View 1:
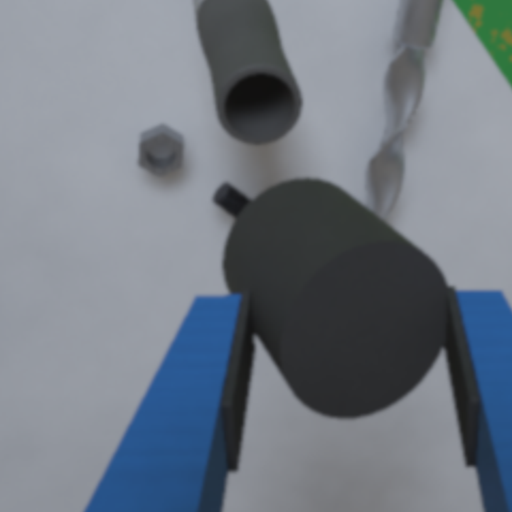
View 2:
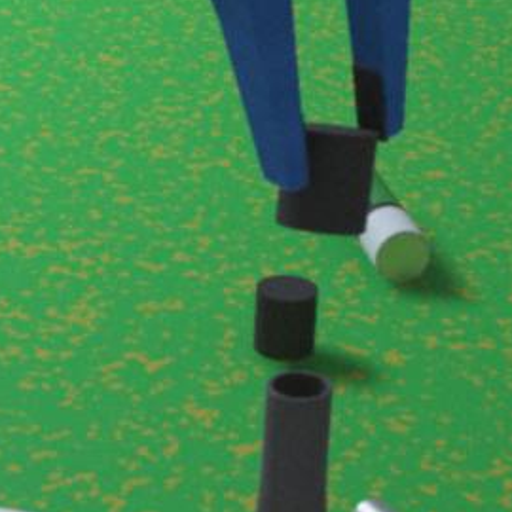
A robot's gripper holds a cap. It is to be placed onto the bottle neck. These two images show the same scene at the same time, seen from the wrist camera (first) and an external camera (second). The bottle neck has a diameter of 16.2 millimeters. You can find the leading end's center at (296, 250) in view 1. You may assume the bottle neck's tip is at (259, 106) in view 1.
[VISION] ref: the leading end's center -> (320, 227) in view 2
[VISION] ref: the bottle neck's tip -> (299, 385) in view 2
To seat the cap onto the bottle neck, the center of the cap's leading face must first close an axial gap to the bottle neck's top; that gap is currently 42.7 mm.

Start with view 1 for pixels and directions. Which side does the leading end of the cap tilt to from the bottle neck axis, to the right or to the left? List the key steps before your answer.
Leading end at (296, 250)
20 mm back along its center line: (359, 319)
If it were straight, that would be at (324, 349)
The difference has a component of 42.0 px to the right
At about 8.8 px/mm, that's 42.0 / 8.8 = 4.8 mm
Its back end leans asin(4.8 / 20) = 14° that way, so its leading end points to the left
So: Left
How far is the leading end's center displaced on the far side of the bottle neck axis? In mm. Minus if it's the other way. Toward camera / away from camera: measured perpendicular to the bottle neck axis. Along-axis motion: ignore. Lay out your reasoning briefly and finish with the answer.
View 1: leading end at (296, 250), bottle neck at (259, 106)
View 2: leading end at (320, 227), bottle neck at (299, 385)
Let g be the gap along the axis, d the offset away from view 1's camera, and s the offset to the right in view 1
s ≈ -0.7 mm
In view 1 it looks 20.5 mm out along the axis: 0.41 g + 0.91 d + 0.01 s = 20.5
In view 2 it looks 36.6 mm out along the axis: 0.89 g - 0.27 d + 0.38 s = 36.6
Solving: g = 42.5 mm, d = 3.4 mm
So: 3.4
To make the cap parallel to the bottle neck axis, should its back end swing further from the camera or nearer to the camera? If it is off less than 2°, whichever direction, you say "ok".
Further
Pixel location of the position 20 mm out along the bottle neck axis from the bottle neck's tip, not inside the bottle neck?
(273, 154)
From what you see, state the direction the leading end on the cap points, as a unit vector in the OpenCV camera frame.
[-0.42, -0.19, 0.89]
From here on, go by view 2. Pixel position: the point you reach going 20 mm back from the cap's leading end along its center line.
(330, 140)
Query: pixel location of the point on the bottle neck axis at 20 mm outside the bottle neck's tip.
(304, 310)
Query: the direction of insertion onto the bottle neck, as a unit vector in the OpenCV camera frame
[-0.03, 0.89, 0.45]
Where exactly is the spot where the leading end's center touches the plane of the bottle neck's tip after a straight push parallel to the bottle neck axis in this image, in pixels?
(309, 390)
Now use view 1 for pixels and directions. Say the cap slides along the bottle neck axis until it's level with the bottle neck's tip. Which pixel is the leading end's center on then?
(261, 123)
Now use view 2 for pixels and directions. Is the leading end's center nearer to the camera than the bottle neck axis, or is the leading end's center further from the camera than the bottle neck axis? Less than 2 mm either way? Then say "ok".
Nearer
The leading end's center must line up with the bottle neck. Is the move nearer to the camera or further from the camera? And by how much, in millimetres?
Further, 2.5 mm
